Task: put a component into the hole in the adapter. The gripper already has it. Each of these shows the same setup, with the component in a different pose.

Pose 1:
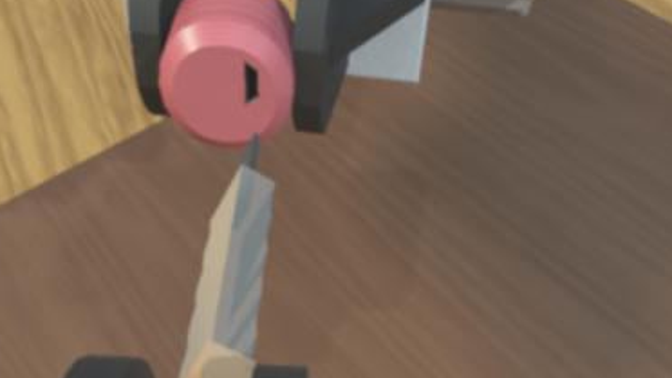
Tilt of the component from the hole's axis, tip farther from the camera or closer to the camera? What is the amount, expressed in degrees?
0 degrees
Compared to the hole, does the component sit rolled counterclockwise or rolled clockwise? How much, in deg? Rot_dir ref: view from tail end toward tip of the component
Clockwise, 28 degrees
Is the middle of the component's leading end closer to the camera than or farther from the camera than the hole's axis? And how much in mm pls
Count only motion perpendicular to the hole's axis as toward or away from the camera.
Farther, 2.9 mm
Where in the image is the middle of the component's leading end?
(251, 146)

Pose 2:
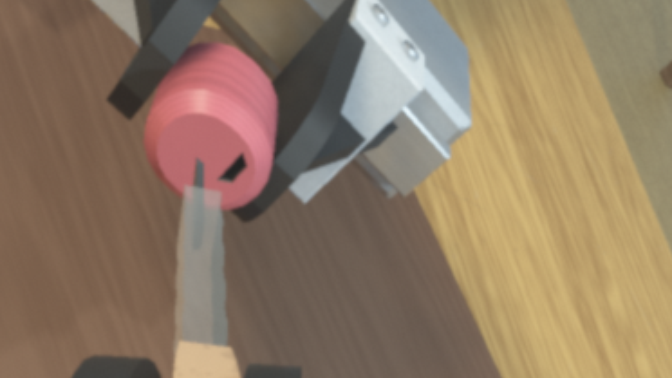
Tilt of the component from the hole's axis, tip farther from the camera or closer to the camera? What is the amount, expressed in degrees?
Farther, 7 degrees
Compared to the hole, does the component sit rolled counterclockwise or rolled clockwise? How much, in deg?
Counterclockwise, 29 degrees
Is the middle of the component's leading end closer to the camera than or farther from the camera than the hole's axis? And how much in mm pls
Closer, 2.4 mm
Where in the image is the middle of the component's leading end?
(198, 173)

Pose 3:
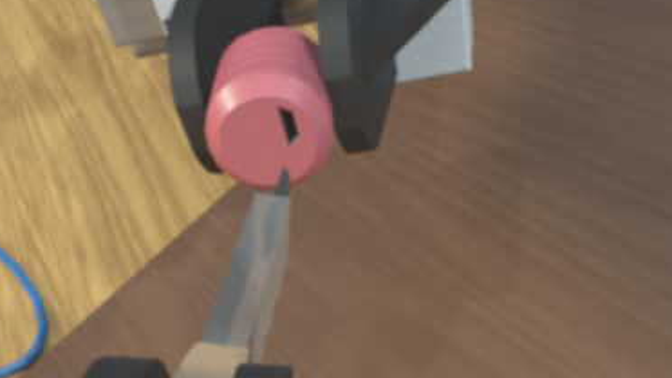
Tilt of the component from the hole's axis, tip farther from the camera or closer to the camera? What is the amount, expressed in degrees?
Farther, 5 degrees
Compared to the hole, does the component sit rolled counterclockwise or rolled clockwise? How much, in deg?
Clockwise, 18 degrees
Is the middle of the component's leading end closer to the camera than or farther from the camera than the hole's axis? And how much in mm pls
Farther, 2.5 mm
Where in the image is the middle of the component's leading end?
(286, 182)
